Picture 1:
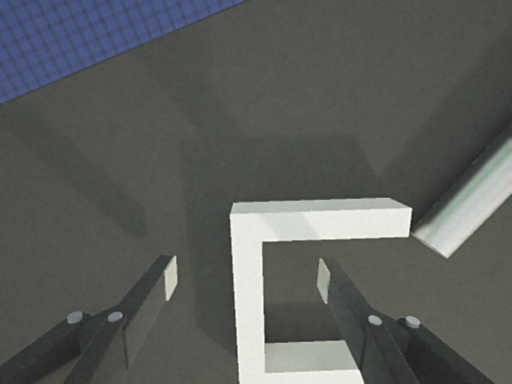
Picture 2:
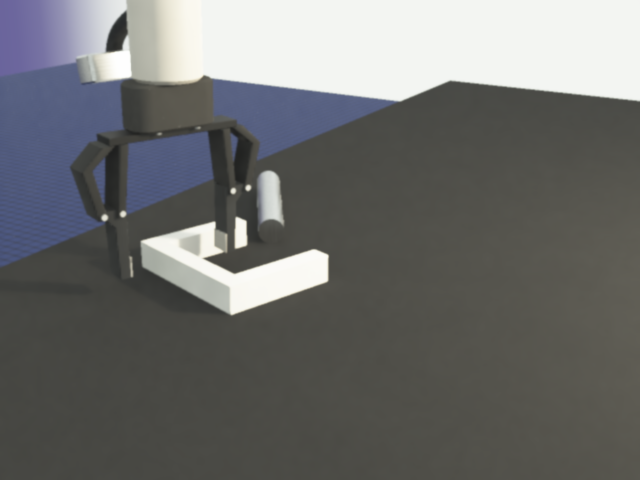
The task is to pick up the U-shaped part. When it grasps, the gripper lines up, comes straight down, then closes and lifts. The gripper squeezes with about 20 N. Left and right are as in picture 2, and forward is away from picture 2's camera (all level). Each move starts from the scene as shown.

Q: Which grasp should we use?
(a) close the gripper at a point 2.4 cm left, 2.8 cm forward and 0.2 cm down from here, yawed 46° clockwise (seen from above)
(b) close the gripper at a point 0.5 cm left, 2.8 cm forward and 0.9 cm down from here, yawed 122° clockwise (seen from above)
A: (a)
